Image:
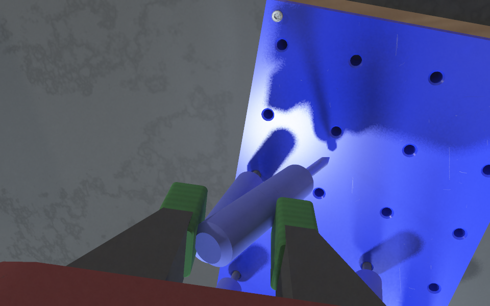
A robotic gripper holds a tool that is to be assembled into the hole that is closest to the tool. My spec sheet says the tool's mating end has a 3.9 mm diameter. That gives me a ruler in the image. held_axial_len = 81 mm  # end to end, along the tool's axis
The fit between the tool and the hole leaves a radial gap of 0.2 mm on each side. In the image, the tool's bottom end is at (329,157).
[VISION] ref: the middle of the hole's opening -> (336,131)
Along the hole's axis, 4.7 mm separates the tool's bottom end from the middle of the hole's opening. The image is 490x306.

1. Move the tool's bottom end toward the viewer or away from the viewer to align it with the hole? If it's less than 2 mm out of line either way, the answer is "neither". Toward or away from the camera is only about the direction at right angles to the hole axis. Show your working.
Tip at (329,157), hole at (336,131)
Gap along the axis ≈ 4.7 mm
Pushed straight in, it lands at (330,153)
Its miss has a component of 22.6 px away from the viewer
Scale that way ≈ 2.25 px/mm
Offset = 22.6 / 2.25 = 10.0 mm
Final answer: toward
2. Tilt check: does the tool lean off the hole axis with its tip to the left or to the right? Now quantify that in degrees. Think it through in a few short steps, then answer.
Tip at (329,157)
50 mm back along its center line: (268,202)
If it were straight, that would be at (312,216)
The difference has a component of 46.7 px to the left
At about 3.31 px/mm, that's 46.7 / 3.31 = 14.1 mm
Its tail end leans asin(14.1 / 50) = 16° that way, so its tip points to the right
Final answer: right, 16°
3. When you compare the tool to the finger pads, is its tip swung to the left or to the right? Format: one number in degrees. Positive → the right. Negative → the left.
+30
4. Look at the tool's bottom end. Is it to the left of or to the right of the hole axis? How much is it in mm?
0.0 mm
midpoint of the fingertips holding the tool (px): (239,212)
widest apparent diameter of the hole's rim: 11 px
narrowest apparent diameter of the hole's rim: 10 px
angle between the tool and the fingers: 30°
